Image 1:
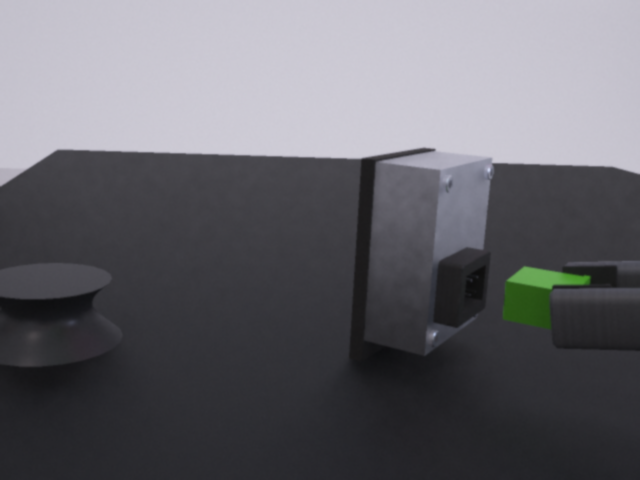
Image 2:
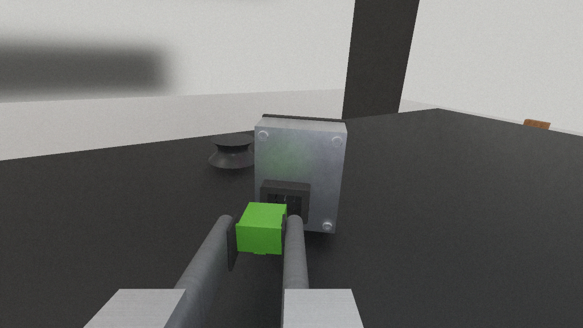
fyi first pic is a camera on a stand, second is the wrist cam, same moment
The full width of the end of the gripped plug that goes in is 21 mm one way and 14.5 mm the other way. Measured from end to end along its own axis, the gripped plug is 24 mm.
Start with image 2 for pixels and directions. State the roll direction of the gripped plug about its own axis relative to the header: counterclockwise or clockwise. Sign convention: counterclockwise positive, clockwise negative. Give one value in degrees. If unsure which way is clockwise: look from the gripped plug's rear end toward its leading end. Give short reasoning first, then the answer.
Across its leading end, its midline runs from (250, 212) to (286, 215)
Matched to the header, that would run from (250, 212) to (286, 216)
So it's rolled about 2° counterclockwise
=> 2

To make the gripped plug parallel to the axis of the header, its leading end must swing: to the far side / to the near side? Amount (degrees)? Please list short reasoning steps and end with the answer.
If it were straight, the gripped plug would be seen about 34° from end-on
It's seen about 33° from end-on
Its rear end leans 34 - 33 = 1° to the near side, so its leading end points to the far side
=> near side, 1°

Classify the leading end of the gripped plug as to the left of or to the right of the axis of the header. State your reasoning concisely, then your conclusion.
Leading end at (268, 214), header at (284, 205)
Gap along the axis ≈ 16.9 mm
Pushed straight in, it lands at (273, 199)
Its miss has a component of 11.9 px left
Scale that way ≈ 1.6 px/mm
Offset = 11.9 / 1.6 = 7.4 mm
=> left

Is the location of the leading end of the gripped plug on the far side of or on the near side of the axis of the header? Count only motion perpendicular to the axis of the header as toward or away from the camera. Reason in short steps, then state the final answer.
Image 2: leading end at (268, 214), header at (284, 205)
Image 1: leading end at (513, 292), header at (474, 288)
Let g be the gap along the axis, d the offset away from image 2's camera, and s the offset to the right in image 2
s ≈ -7.4 mm
In image 2 it looks 6.9 mm out along the axis: 0.52 g + 0.85 d + 0.03 s = 6.9
In image 1 it looks 13.7 mm out along the axis: 0.95 g + 0.02 d + 0.31 s = 13.7
Solving: g = 16.9 mm, d = -1.9 mm
=> near side

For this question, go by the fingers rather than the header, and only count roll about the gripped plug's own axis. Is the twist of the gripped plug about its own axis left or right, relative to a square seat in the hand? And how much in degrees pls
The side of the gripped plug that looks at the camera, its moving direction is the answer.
0°
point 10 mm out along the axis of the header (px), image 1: (499, 293)
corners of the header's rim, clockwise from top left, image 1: (466, 275), (486, 264), (482, 300), (462, 314)
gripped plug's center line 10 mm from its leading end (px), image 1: (540, 297)
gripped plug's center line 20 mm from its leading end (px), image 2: (260, 235)
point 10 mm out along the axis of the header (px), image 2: (281, 214)
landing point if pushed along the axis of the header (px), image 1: (469, 283)
